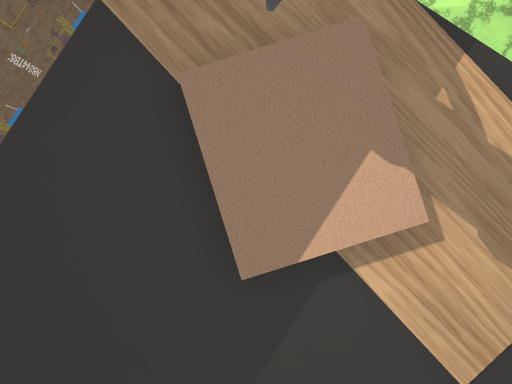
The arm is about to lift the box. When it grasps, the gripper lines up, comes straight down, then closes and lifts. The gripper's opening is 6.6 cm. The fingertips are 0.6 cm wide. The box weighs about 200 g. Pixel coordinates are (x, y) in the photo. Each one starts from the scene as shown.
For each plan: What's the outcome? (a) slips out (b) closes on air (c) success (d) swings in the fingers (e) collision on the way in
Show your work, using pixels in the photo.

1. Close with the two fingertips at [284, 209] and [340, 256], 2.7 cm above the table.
Way in: clear.
Between the pads: nothing. They close 0.4 cm short of it.
Answer: b

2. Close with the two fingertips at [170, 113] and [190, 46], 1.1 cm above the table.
Way in: clear.
The fingers overlap it by 1.2 cm from their tips.
They meet a corner or a slope.
That's too steep for friction to hold.
Answer: a
